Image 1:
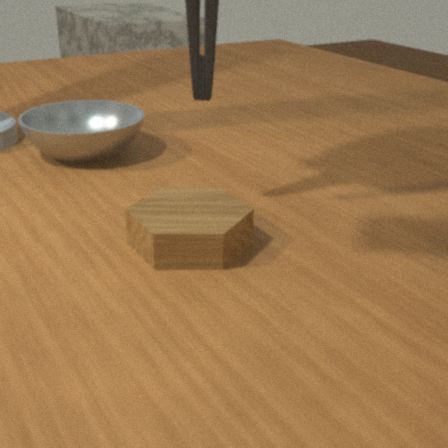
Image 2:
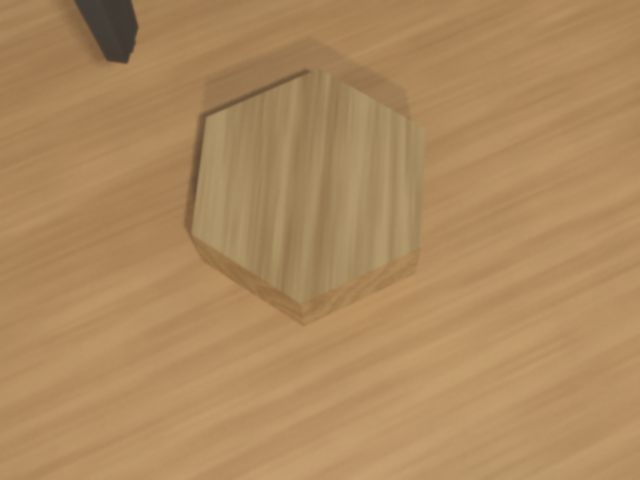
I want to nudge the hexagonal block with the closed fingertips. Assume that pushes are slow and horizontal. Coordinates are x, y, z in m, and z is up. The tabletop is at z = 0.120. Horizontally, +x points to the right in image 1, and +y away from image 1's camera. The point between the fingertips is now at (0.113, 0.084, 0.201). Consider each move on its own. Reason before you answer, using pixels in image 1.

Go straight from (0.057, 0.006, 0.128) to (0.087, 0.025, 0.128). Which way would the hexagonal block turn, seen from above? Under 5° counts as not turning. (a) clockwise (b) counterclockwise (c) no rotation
Center of mass: (189, 226)
Path: (104, 253) to (157, 239)
The line of the push goes through the center of mass.
That leaves almost no lever to turn it.
Answer: c

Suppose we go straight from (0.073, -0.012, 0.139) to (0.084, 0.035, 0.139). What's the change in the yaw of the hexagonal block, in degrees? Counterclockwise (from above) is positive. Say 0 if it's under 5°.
Center of mass: (189, 226)
Path: (126, 253) to (154, 217)
Looking along the push, its line passes 0.021 m left of the center of mass.
Pushing on the left turns it clockwise.
Answer: -20

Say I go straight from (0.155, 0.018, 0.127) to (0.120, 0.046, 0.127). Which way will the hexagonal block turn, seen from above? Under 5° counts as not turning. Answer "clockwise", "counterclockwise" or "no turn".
Center of mass: (189, 226)
Path: (267, 248) to (211, 226)
Looking along the push, its line passes 0.016 m right of the center of mass.
Pushing on the right turns it counterclockwise.
Answer: counterclockwise
